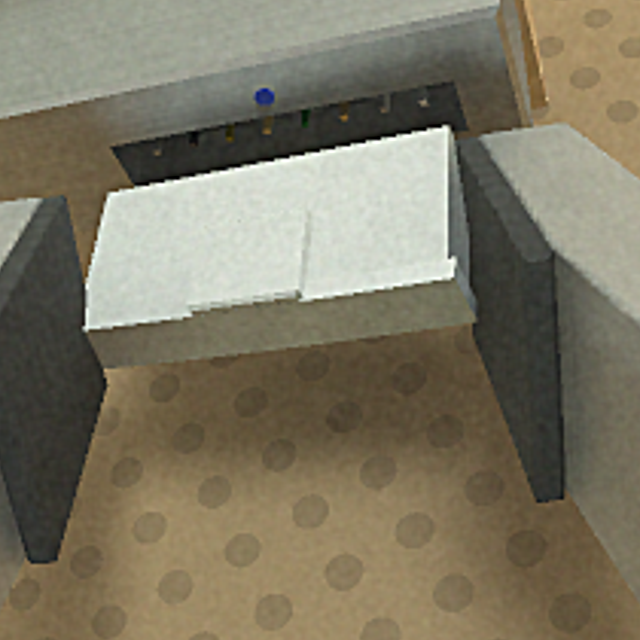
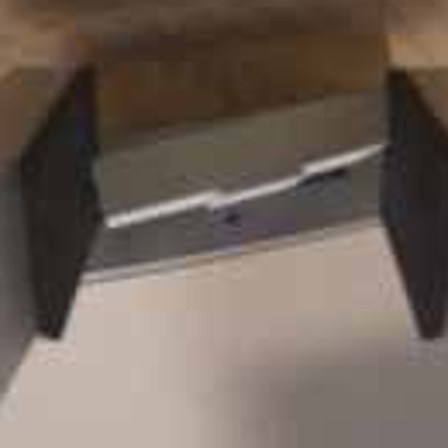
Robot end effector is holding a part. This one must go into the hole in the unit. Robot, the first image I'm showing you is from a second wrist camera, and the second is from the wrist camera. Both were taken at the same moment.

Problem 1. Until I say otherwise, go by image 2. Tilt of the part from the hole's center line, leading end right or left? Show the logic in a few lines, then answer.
Leading end at (228, 172)
10 mm back along its center line: (242, 160)
If it were straight, that would be at (238, 163)
The difference has a component of 3.4 px right
At about 7.74 px/mm, that's 3.4 / 7.74 = 0.4 mm
Its back end leans asin(0.4 / 10) = 2° that way, so its leading end points left
Final answer: Left

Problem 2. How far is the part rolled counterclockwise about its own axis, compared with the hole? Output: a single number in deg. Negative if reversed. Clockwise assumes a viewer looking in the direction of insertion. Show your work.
Across its leading end, its midline runs from (221, 149) to (235, 195)
Matched to the hole, that would run from (223, 149) to (233, 195)
So it's rolled about 5° counterclockwise
Final answer: 5

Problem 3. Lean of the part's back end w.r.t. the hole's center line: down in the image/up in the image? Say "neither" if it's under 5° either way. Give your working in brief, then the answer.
Leading end at (228, 172)
10 mm back along its center line: (242, 160)
If it were straight, that would be at (238, 163)
The difference has a component of 3.5 px up in the image
At about 7.73 px/mm, that's 3.5 / 7.73 = 0.5 mm
Its back end leans asin(0.5 / 10) = 3° that way, so its leading end points down in the image
Final answer: neither

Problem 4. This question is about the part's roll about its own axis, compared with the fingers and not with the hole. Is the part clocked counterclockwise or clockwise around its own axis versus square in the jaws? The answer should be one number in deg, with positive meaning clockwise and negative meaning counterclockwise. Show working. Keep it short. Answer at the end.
Across its leading end, its midline runs from (221, 149) to (235, 195)
Square in the fingers, that would run from (228, 148) to (228, 196)
So it's rolled about 17° counterclockwise
Final answer: -17

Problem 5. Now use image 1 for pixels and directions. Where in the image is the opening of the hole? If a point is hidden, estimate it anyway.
(285, 138)

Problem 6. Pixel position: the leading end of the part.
(281, 180)

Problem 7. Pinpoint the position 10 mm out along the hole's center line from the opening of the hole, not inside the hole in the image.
(278, 213)

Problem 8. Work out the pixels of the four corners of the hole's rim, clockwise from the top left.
(109, 146), (453, 80), (468, 130), (136, 189)

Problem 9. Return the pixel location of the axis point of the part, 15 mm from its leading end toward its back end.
(265, 307)

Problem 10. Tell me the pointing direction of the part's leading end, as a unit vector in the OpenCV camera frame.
[0.11, -0.74, 0.66]

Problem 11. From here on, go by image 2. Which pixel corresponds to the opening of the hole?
(223, 176)

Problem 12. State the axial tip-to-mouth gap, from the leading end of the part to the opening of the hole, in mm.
5.8 mm

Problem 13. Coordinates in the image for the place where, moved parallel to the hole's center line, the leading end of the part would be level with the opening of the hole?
(223, 176)

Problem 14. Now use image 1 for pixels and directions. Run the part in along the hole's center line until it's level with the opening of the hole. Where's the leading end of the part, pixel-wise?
(285, 138)
